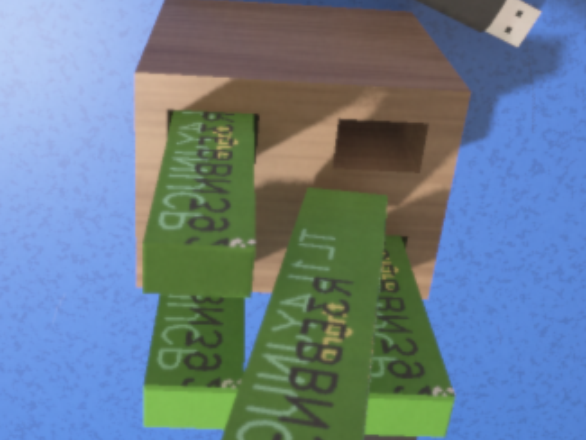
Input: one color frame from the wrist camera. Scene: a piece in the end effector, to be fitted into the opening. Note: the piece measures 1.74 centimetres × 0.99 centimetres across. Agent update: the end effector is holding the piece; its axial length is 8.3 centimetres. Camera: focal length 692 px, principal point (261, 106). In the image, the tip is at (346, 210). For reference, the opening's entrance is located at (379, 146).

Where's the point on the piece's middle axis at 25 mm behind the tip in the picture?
(333, 273)
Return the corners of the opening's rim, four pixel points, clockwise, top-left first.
(338, 118), (429, 123), (419, 172), (332, 168)
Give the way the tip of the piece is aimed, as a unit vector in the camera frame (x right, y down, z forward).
[0.22, -0.34, 0.92]
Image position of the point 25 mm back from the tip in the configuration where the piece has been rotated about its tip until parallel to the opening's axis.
(363, 283)
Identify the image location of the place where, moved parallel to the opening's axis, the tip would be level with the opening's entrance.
(343, 197)
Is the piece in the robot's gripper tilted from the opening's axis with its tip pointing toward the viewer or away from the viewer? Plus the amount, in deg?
8° away
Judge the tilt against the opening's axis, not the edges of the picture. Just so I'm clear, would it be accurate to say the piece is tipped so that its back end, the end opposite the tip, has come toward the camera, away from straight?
Yes
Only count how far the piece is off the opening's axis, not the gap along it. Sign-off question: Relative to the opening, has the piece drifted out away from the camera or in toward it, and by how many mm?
Out away from the camera, 10.2 mm
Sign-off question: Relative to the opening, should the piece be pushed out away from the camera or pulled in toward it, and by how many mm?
In toward the camera, 10.2 mm
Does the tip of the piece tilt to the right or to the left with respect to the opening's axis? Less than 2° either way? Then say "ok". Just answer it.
Right
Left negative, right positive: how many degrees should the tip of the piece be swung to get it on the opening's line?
-12°
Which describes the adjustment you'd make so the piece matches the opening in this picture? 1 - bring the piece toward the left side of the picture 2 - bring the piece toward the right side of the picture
2
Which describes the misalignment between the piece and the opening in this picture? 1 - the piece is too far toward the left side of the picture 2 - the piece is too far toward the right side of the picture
1
